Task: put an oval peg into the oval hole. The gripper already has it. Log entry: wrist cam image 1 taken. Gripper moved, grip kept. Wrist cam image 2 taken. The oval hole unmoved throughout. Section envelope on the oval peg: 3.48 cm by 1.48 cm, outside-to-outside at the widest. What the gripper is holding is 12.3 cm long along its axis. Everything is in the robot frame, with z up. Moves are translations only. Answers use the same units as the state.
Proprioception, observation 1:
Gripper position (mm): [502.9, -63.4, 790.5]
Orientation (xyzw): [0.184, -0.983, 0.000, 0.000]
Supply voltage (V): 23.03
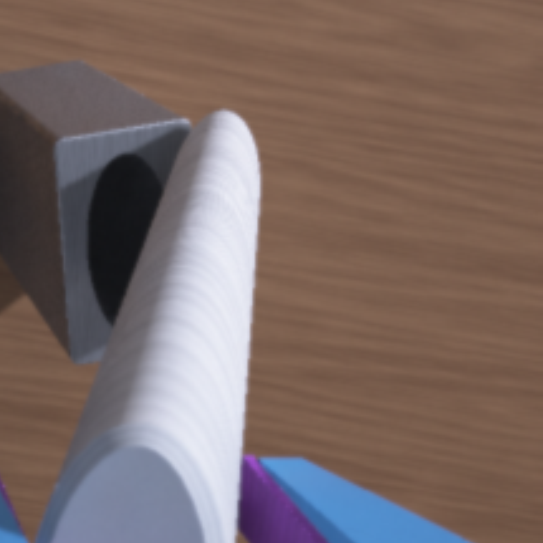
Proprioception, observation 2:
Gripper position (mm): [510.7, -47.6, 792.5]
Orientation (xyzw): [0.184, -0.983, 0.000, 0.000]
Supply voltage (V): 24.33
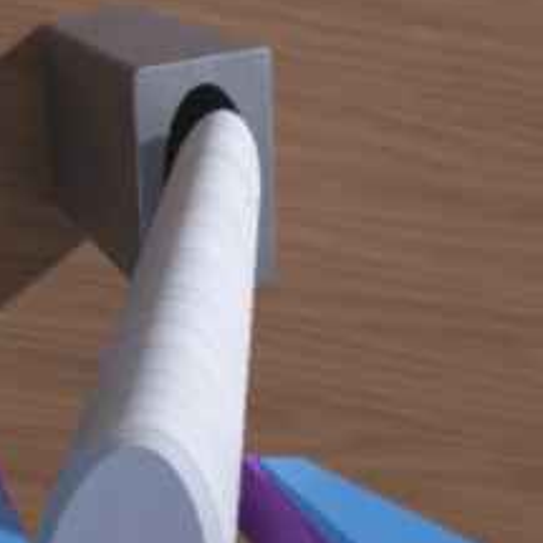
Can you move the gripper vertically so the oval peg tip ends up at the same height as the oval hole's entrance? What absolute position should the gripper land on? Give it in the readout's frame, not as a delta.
[510.7, -47.6, 786.7]

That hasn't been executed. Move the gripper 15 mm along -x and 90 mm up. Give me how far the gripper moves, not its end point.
[-15.0, 0.0, 90.0]
